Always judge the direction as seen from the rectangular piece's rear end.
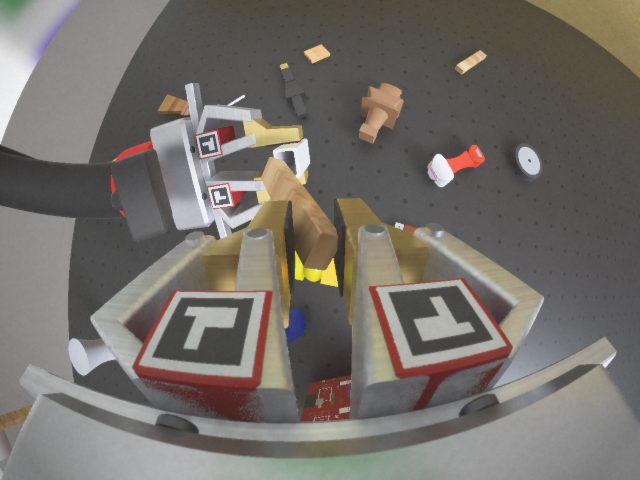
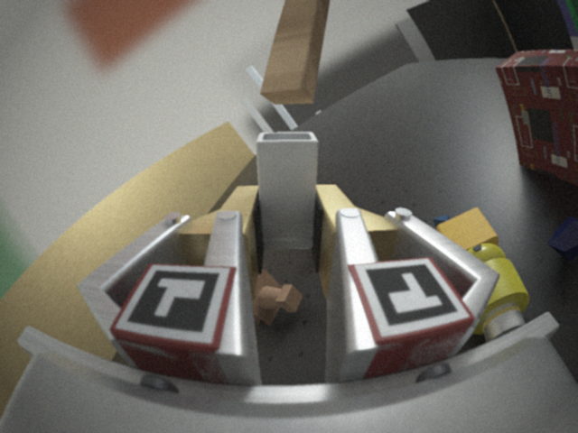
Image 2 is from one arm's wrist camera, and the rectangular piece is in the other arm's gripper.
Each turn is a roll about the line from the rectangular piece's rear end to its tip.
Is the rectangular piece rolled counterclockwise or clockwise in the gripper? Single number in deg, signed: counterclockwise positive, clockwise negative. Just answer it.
-27.9
